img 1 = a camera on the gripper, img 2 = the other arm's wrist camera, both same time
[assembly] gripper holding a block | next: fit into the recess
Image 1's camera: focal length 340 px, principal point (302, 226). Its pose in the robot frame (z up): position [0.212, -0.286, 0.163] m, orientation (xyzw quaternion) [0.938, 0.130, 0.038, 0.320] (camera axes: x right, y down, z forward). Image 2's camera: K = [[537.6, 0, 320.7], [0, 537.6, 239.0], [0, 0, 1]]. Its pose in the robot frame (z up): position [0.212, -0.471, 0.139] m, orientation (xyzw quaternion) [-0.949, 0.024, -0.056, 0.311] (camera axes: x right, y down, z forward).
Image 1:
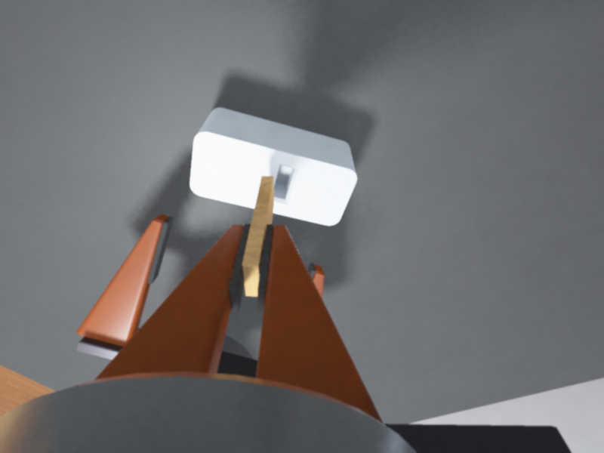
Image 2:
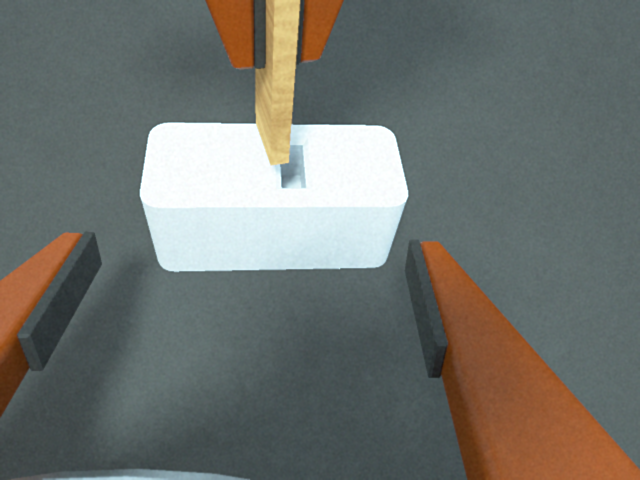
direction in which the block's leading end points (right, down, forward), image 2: [-0.10, 0.54, 0.83]
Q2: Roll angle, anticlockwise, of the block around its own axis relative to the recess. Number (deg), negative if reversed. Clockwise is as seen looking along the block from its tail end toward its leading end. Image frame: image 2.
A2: 14
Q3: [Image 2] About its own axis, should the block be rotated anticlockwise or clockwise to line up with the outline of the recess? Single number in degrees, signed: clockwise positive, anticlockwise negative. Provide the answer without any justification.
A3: 14
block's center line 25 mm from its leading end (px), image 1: (261, 228)
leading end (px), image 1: (268, 190)
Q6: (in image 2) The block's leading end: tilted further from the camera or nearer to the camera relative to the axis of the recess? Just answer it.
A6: further
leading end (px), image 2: (271, 144)
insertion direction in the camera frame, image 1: [0.01, -0.61, 0.79]
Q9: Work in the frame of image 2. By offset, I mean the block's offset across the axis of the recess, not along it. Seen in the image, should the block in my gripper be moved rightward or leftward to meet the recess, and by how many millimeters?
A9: Rightward, 5.9 mm
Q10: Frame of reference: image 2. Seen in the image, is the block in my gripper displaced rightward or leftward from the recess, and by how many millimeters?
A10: Leftward, 5.9 mm
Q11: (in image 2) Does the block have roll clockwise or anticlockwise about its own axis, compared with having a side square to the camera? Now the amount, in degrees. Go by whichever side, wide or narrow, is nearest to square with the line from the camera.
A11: 16° anticlockwise
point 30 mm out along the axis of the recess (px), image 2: (298, 72)
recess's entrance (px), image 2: (292, 162)
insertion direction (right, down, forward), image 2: [-0.09, 0.59, 0.80]
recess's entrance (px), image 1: (282, 184)
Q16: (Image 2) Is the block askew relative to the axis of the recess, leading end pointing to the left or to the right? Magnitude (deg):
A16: 0°
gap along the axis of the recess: 7.1 mm
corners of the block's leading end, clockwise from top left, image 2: (255, 125), (273, 122), (288, 163), (270, 166)
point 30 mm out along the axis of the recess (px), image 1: (278, 225)
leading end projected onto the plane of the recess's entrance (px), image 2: (271, 162)
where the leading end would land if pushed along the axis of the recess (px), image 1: (269, 182)
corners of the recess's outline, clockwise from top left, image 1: (279, 166), (294, 170), (285, 201), (271, 198)
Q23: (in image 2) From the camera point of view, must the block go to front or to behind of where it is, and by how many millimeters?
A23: To behind, 0.6 mm
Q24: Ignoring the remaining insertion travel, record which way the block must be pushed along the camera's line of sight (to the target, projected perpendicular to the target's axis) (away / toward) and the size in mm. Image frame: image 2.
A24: Away, 0.6 mm
